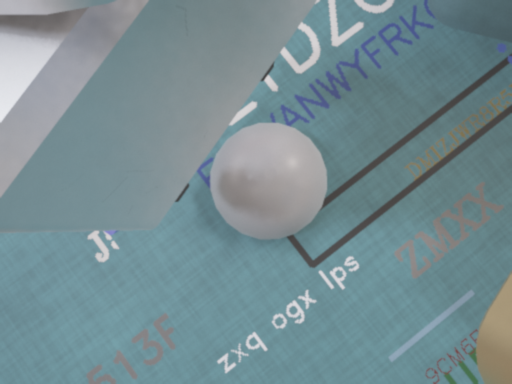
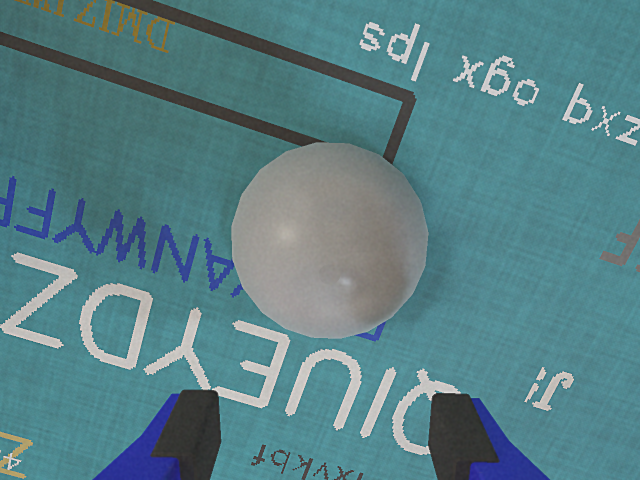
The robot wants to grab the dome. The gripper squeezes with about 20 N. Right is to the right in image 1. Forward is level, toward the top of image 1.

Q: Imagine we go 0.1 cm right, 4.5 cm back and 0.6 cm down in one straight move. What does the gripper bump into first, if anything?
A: Nothing
